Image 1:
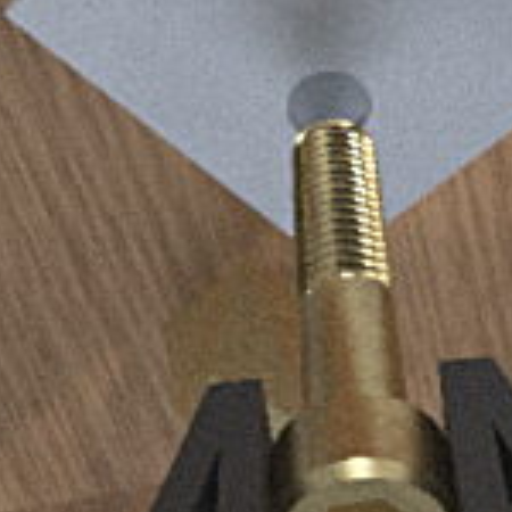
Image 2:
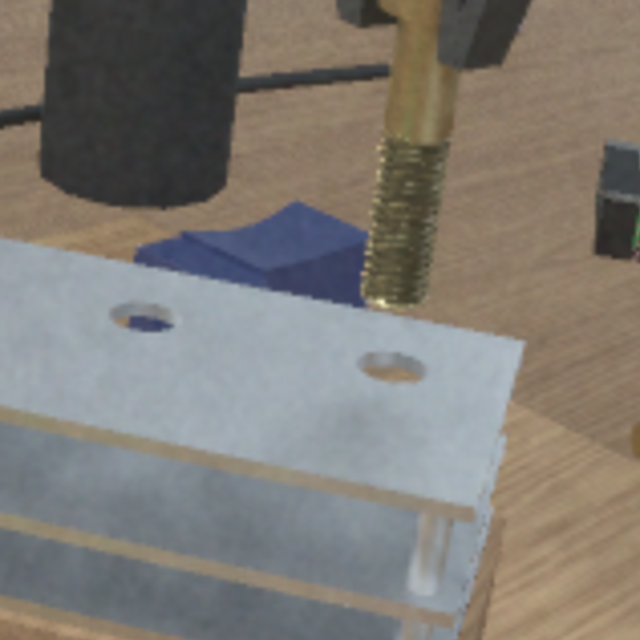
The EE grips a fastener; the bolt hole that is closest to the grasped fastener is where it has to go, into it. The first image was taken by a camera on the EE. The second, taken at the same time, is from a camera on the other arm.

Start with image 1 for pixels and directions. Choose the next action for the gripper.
Shift the fastener 2.0 mm further from the camera. Then slide it straight in.
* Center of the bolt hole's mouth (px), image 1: [329, 106]
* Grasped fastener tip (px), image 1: [333, 152]
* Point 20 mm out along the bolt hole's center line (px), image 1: [338, 212]
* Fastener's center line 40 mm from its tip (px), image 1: [357, 429]
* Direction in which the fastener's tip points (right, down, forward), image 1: [-0.01, -0.49, 0.87]
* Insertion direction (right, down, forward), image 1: [-0.01, -0.49, 0.87]
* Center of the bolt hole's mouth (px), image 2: [392, 367]
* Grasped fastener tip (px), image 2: [393, 297]
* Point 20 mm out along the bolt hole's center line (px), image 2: [411, 242]
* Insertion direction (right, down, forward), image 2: [-0.09, 0.91, 0.41]
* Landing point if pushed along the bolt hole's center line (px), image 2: [382, 369]
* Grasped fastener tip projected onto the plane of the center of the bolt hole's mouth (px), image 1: [327, 94]
